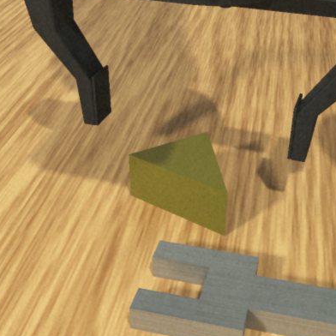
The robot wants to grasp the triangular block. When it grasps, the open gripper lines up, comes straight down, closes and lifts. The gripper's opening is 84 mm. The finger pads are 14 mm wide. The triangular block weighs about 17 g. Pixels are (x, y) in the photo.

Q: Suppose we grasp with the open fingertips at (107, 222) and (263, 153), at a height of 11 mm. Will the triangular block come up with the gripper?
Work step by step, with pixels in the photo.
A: Way in: clear.
The fingers overlap it by 10 mm from their tips.
Width at the pads: 26 mm
Once gripped, the pads press on it about 25° from head-on.
Weight: about 17 g
Center of mass: (186, 179), 5 mm horizontally from the middle of where it's gripped
The pads can hold that.
Answer: Yes
